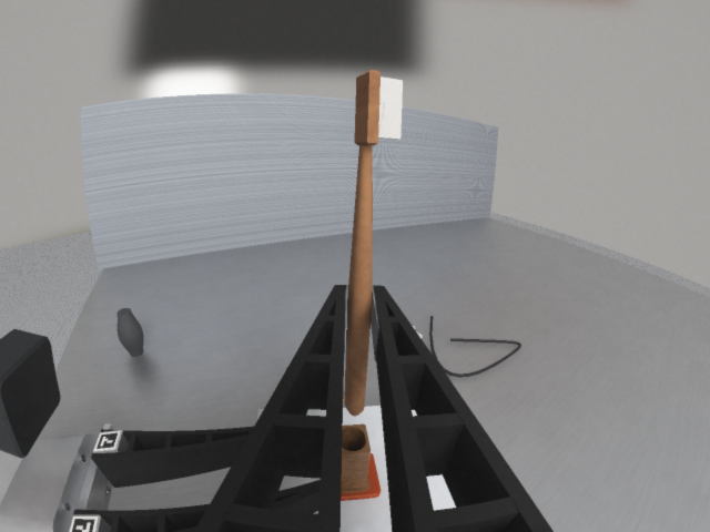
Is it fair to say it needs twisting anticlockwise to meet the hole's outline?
No
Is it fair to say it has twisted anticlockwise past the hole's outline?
Yes
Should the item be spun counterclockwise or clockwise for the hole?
Clockwise
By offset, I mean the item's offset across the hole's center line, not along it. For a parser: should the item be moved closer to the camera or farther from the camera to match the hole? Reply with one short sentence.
It should be moved closer to the camera.
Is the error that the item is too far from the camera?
Yes
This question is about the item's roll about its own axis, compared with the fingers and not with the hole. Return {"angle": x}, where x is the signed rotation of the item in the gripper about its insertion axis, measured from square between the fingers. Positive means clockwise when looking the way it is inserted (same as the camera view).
{"angle": -21}
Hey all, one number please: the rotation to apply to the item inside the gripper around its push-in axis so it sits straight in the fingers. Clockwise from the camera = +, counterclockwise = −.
21°
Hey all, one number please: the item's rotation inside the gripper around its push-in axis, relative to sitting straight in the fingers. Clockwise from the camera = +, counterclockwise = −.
-21°
